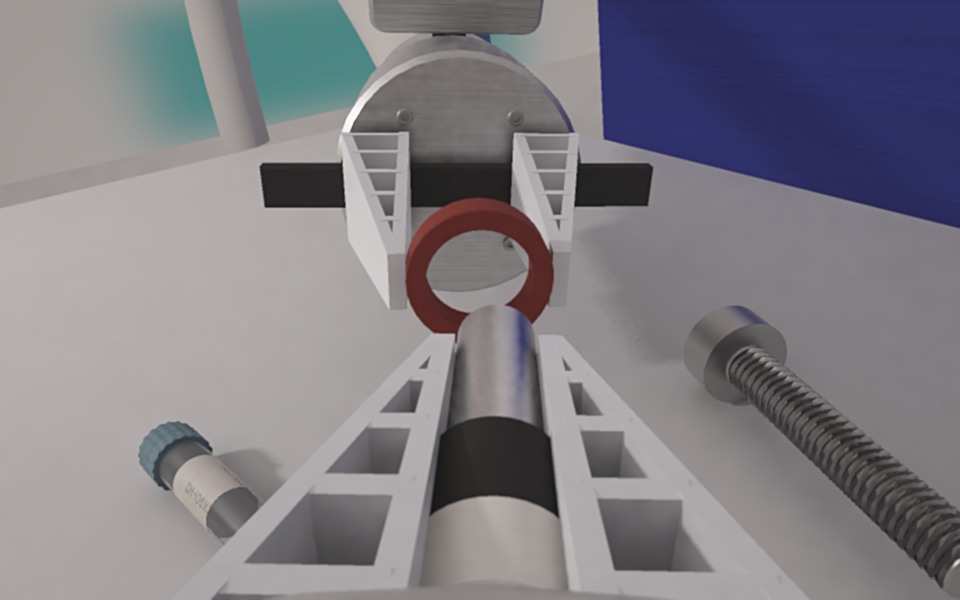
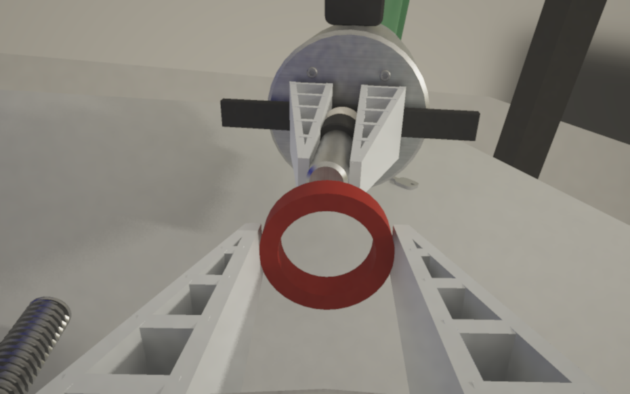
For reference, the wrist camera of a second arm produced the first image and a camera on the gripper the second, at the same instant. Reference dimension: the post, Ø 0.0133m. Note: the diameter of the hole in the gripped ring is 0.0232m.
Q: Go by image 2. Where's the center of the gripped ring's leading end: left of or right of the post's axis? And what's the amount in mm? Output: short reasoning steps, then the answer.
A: Leading end at (326, 238), post at (326, 182)
Gap along the axis ≈ 29.5 mm
Pushed straight on, it lands at (337, 190)
Its miss has a component of 12.7 px right
Scale that way ≈ 3.21 px/mm
Offset = 12.7 / 3.21 = 4.0 mm
=> Right, 4.0 mm
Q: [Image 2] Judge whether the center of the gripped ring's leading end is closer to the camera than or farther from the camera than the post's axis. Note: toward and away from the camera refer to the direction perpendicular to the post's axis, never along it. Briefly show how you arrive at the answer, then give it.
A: Image 2: leading end at (326, 238), post at (326, 182)
Image 1: leading end at (480, 281), post at (496, 336)
Let g be the gap along the axis, d the offset away from image 2's camera, and s the offset to the right in image 2
s ≈ 4.0 mm
In image 2 it looks 13.5 mm out along the axis: 0.41 g + 0.91 d - 0.03 s = 13.5
In image 1 it looks 11.6 mm out along the axis: 0.47 g - 0.87 d - 0.17 s = 11.6
Solving: g = 29.4 mm, d = 1.7 mm
=> Farther
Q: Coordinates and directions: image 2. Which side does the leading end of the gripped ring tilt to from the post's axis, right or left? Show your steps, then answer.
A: Leading end at (326, 238)
10 mm back along its center line: (326, 259)
If it were straight, that would be at (321, 260)
The difference has a component of 4.4 px right
At about 4.31 px/mm, that's 4.4 / 4.31 = 1.0 mm
Its rear end leans asin(1.0 / 10) = 6° that way, so its leading end points left
=> Left
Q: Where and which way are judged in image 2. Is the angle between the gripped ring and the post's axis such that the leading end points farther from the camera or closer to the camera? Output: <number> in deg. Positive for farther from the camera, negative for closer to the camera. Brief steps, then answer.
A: If it were straight, the gripped ring would be seen about 31° from end-on
It's seen about 30° from end-on
Its rear end leans 31 - 30 = 1° closer to the camera, so its leading end points farther from the camera
=> 1
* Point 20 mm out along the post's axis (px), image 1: (496, 289)
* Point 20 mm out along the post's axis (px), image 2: (317, 211)
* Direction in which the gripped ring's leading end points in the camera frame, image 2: [0.02, -0.42, 0.91]
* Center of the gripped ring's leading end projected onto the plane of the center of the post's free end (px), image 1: (475, 348)
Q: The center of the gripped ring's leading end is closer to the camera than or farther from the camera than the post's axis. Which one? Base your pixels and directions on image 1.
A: Farther
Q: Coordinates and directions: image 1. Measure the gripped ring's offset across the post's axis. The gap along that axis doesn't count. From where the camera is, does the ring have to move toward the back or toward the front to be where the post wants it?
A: front
